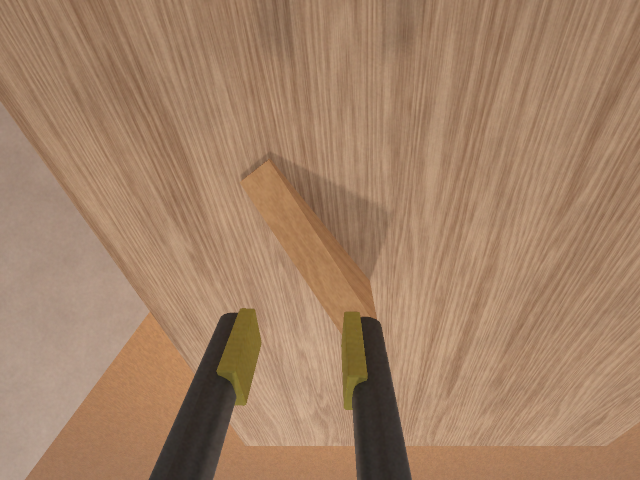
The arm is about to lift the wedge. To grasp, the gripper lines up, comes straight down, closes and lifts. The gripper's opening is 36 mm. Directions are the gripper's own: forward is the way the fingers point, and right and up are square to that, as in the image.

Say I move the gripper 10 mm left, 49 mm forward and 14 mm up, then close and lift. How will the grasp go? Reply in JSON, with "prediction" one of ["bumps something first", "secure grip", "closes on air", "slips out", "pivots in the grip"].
{"prediction": "closes on air"}

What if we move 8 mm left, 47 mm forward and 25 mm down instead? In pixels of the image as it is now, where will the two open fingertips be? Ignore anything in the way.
[269, 289] and [325, 290]

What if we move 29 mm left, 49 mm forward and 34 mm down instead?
[238, 295] and [292, 297]
